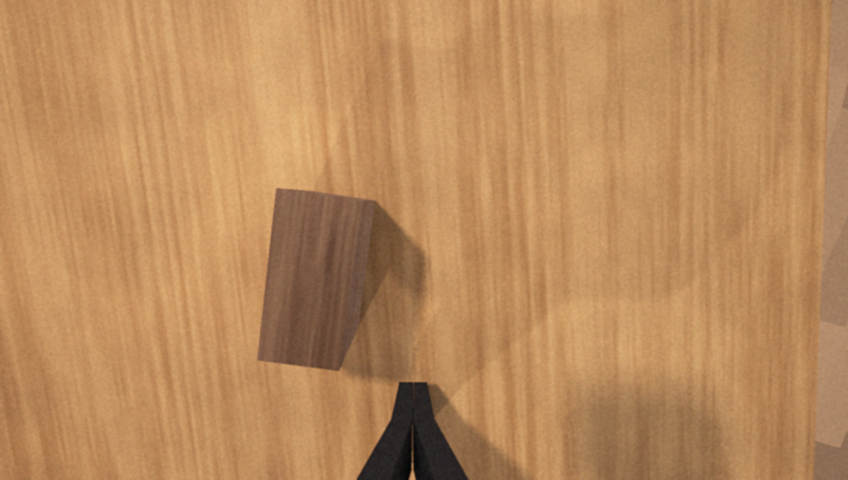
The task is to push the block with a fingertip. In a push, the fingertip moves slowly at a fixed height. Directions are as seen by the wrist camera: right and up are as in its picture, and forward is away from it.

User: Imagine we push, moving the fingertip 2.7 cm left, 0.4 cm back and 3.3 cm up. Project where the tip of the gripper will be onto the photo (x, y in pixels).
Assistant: [340, 321]

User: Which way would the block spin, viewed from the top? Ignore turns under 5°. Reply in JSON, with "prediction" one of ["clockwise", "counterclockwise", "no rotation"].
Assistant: {"prediction": "clockwise"}

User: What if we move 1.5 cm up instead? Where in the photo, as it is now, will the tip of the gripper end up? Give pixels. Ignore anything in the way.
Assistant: [413, 366]
